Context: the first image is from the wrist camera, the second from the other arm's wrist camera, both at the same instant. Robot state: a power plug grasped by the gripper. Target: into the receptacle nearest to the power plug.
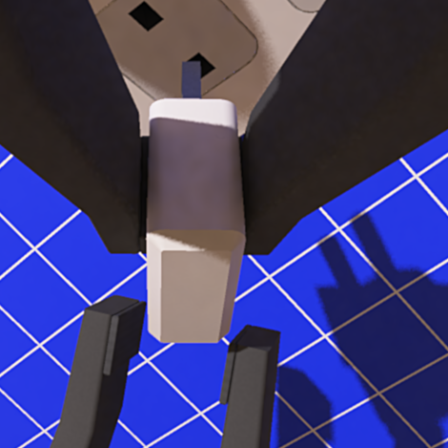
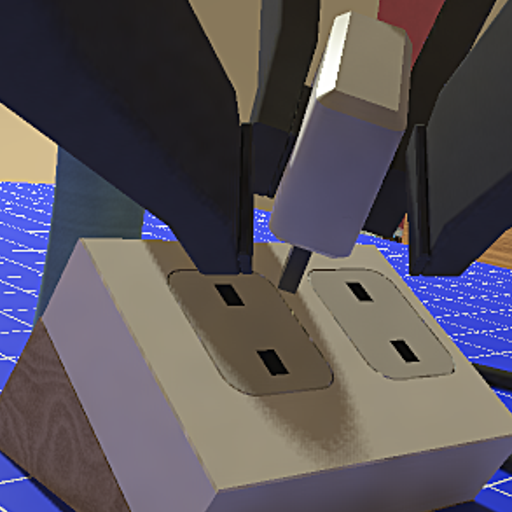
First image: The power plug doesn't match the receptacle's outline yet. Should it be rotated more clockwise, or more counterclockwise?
It should be rotated more counterclockwise.

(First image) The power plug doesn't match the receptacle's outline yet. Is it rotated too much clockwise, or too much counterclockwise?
It's rotated too much clockwise.

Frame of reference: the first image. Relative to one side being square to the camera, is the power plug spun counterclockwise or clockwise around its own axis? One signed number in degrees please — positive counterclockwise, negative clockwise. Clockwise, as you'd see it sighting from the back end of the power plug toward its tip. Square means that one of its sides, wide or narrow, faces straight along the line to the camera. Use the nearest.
-3

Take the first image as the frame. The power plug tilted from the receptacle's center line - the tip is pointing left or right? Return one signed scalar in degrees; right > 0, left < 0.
10

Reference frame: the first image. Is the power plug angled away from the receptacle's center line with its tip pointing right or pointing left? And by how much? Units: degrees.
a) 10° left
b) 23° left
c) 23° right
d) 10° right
d

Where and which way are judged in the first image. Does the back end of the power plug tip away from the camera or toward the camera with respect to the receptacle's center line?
away

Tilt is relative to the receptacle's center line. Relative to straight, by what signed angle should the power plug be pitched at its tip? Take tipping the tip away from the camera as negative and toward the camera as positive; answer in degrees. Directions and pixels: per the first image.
-4°
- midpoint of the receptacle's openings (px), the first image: [173, 42]
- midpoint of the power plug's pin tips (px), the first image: [188, 104]
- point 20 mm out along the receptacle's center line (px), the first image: [186, 94]
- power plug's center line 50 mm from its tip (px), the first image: [192, 296]
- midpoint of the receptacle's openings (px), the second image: [250, 327]
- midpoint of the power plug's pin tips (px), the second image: [294, 253]
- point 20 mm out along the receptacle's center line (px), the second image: [288, 263]
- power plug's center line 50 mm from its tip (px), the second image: [370, 62]
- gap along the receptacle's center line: 23.2 mm
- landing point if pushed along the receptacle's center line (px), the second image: [249, 328]
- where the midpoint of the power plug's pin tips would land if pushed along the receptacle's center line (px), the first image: [173, 43]
